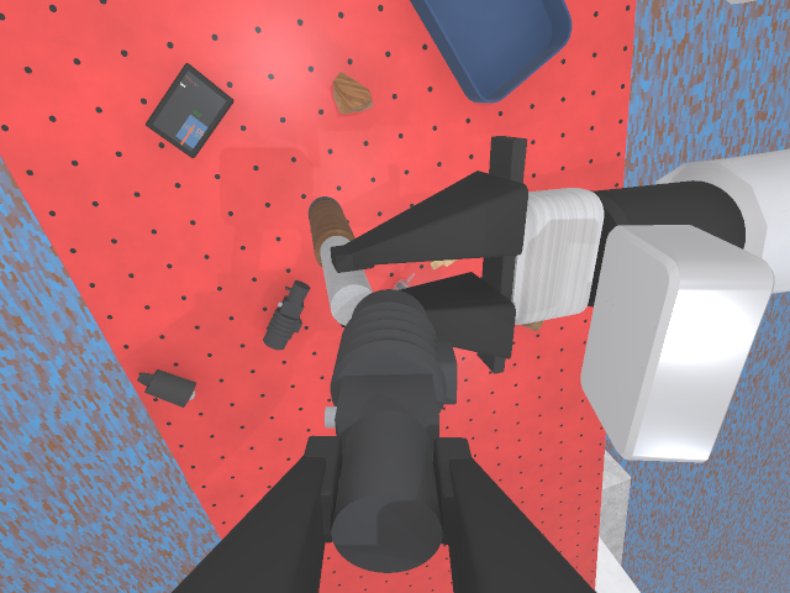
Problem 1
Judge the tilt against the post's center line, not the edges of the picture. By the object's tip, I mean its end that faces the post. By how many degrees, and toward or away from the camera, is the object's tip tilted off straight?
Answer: 6 degrees, away from the camera.
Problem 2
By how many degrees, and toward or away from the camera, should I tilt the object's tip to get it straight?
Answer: 6 degrees, toward the camera.
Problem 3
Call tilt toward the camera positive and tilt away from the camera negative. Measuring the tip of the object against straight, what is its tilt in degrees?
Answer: -6°
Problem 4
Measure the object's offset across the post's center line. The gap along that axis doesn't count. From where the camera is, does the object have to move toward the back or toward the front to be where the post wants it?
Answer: front
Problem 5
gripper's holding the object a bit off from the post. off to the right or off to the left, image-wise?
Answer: to the right
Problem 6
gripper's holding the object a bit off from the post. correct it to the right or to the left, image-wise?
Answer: to the left
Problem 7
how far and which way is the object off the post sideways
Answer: 9.6 mm right
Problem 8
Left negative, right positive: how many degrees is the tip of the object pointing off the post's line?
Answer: 11°
